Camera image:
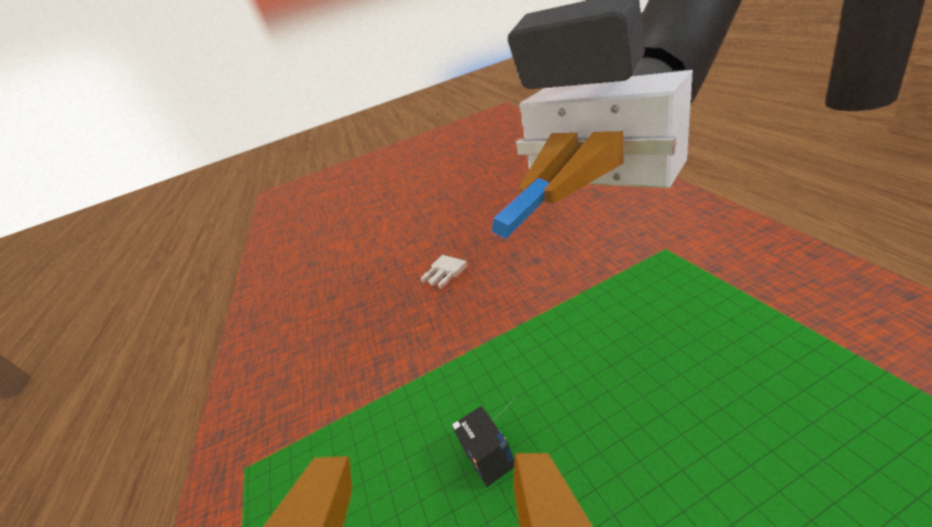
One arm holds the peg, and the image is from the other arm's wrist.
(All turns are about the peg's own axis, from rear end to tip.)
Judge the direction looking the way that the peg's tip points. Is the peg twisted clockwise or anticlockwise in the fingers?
anticlockwise
